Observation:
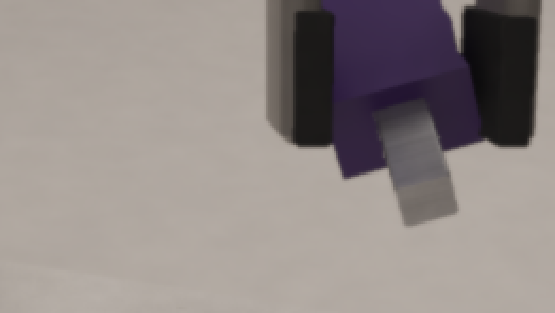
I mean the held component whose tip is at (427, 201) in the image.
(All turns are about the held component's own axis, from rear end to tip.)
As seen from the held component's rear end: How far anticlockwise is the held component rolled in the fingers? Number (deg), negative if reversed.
-19.7
